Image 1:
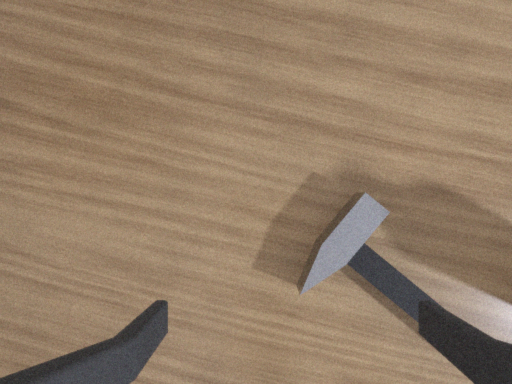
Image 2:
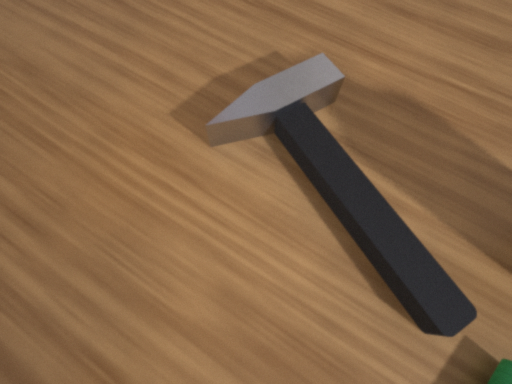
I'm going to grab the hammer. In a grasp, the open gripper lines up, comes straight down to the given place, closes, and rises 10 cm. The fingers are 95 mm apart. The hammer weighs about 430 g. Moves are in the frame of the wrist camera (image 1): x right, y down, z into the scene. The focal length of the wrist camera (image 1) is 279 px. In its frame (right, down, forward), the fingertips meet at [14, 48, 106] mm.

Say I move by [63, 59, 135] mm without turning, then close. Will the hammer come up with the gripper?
No.
